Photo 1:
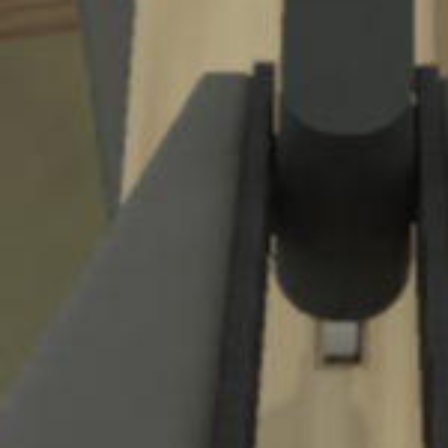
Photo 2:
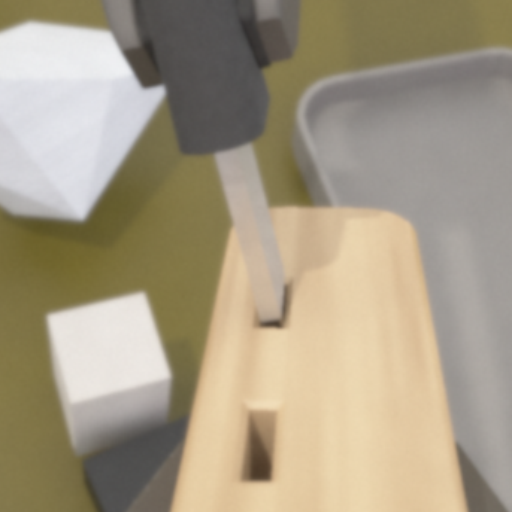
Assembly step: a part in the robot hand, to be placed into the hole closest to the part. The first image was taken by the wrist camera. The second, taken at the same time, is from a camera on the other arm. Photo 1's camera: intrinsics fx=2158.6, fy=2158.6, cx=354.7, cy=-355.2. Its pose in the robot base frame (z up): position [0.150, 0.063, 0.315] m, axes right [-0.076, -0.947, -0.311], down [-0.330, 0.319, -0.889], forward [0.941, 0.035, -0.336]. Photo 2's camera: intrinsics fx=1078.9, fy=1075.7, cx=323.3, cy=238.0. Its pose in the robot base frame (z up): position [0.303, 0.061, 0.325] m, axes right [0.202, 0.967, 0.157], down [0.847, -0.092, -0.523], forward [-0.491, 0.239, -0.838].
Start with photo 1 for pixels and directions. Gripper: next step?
Swing the part's rear end 13 degrees to the left, pivoting on its tip. Then slide it straight in.
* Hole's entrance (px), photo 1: [342, 281]
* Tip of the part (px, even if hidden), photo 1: [341, 278]
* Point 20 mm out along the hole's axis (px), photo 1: [259, 166]
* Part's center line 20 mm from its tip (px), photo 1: [344, 157]
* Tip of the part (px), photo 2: [273, 298]
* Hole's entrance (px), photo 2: [273, 301]
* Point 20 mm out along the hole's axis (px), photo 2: [272, 91]
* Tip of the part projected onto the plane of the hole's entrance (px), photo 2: [273, 301]
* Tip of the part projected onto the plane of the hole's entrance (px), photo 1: [342, 280]
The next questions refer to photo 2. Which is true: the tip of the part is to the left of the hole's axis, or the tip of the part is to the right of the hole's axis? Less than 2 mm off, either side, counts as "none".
none
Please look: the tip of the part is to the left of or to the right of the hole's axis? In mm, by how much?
0 mm
